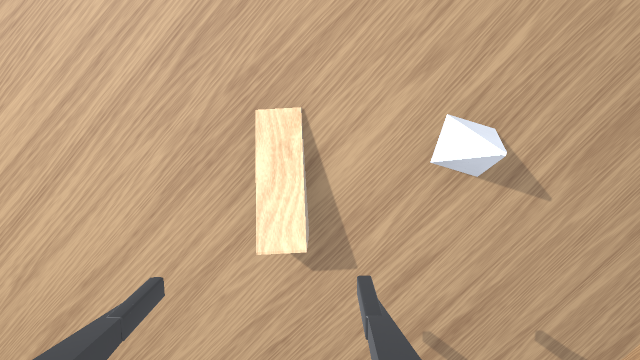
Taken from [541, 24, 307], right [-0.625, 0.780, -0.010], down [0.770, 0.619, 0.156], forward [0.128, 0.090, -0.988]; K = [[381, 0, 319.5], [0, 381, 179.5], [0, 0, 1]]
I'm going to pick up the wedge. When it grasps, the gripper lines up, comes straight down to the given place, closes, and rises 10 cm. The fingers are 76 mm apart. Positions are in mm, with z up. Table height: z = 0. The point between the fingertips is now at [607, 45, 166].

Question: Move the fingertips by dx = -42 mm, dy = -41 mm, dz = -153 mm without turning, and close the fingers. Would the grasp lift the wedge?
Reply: No

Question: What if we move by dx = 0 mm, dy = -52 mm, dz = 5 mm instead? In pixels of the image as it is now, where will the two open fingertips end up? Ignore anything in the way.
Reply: [43, 209] and [248, 207]

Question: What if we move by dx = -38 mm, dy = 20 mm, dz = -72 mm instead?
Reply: [282, 204] and [415, 203]

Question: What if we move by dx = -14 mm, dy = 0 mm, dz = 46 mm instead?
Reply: [125, 321] and [404, 319]

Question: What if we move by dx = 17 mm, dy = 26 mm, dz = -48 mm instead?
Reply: [223, 299] and [366, 298]

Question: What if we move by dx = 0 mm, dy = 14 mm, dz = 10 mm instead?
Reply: [185, 321] and [389, 319]

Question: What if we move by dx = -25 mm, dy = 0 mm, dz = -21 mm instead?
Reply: [216, 223] and [388, 222]

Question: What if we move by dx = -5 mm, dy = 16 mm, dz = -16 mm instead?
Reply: [215, 284] and [389, 283]
